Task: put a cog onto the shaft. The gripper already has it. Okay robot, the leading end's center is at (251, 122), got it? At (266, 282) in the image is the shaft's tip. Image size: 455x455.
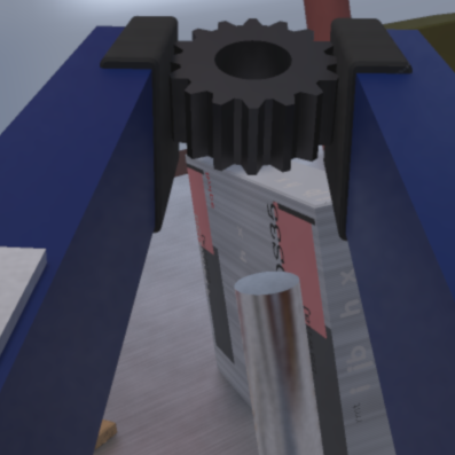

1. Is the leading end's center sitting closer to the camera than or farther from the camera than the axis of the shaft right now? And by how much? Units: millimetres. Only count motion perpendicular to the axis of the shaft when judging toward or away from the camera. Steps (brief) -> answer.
Leading end at (251, 122), shaft at (266, 282)
Gap along the axis ≈ 26.0 mm
Pushed straight on, it lands at (273, 280)
Its miss has a component of 1.6 px farther from the camera
Scale that way ≈ 2.12 px/mm
Offset = 1.6 / 2.12 = 0.8 mm
So: 0.8 mm farther

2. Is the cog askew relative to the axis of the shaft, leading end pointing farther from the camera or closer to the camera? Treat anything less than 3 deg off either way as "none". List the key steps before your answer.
If it were straight, the cog would be seen about 82° from end-on
It's seen about 55° from end-on
Its back end leans 82 - 55 = 27° closer to the camera, so its leading end points farther from the camera
So: Farther
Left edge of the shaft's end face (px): (234, 286)
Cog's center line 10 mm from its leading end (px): (252, 69)
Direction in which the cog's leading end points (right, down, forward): [0.04, 0.83, 0.55]
